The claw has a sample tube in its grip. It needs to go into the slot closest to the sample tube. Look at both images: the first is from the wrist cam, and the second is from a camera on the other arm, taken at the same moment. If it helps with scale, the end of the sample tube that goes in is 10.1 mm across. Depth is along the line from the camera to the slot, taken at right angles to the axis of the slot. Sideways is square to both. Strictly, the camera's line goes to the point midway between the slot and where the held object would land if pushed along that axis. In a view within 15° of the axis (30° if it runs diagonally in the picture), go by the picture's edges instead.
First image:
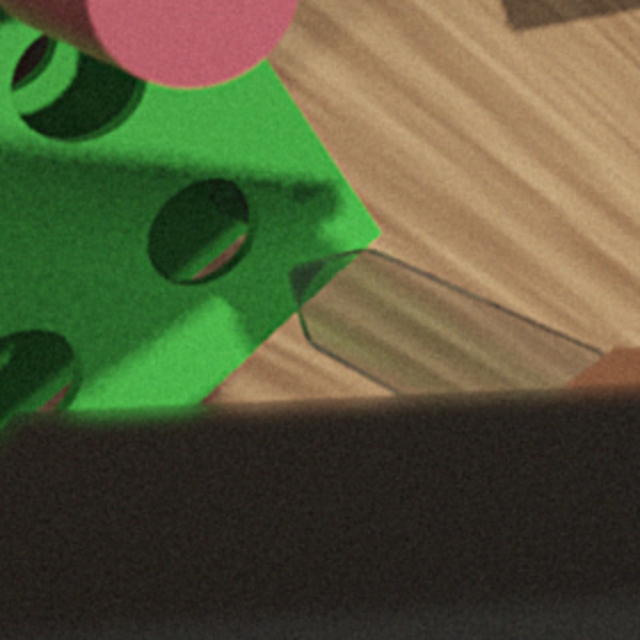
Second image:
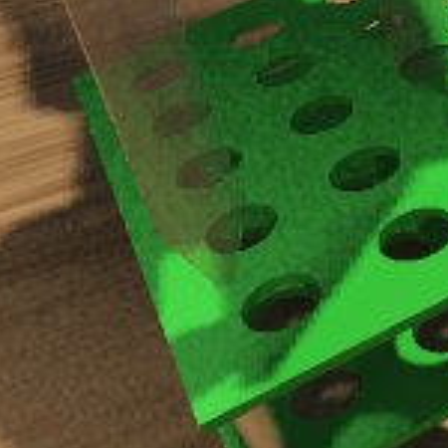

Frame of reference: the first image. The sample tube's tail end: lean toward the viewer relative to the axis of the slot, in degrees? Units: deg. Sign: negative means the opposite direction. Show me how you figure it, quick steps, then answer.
Tip at (300, 275)
30 mm back along its center line: (499, 375)
If it were straight, that would be at (516, 392)
The difference has a component of 21.8 px toward the viewer
At about 7.98 px/mm, that's 21.8 / 7.98 = 2.7 mm
Its tail end leans asin(2.7 / 30) = 5° that way, so its tip points away from the viewer
Final answer: 5

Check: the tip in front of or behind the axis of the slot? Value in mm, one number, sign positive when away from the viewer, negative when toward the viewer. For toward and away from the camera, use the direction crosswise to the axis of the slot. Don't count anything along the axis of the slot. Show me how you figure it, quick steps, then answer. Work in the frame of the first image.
The first image: tip at (300, 275), slot at (205, 232)
The second image: tip at (225, 280), slot at (281, 301)
Let g be the gap along the axis, d the offset away from the first image's camera, and s the offset downward in the first image
s ≈ -0.7 mm
In the first image it looks 9.1 mm out along the axis: 0.58 g + 0.81 d = 9.1
In the second image it looks 5.1 mm out along the axis: 0.8 g - 0.2 d + 0.57 s = 5.1
Solving: g = 8.2 mm, d = 5.4 mm
Final answer: 5.4
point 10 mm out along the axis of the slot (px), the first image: (265, 265)
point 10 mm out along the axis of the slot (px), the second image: (252, 241)
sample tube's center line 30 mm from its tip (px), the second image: (138, 51)
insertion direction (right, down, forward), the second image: [0.28, 0.75, 0.60]
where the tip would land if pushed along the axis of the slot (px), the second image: (250, 329)
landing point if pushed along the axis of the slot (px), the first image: (251, 248)
